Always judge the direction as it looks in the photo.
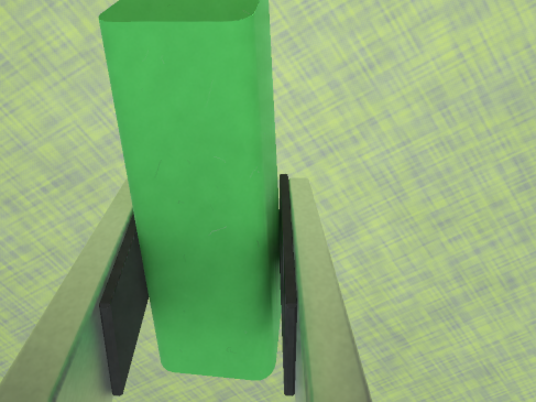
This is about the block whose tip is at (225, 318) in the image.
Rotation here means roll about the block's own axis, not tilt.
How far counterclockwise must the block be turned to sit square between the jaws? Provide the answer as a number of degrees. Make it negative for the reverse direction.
7

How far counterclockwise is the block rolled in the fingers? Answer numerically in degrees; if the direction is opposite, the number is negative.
-7
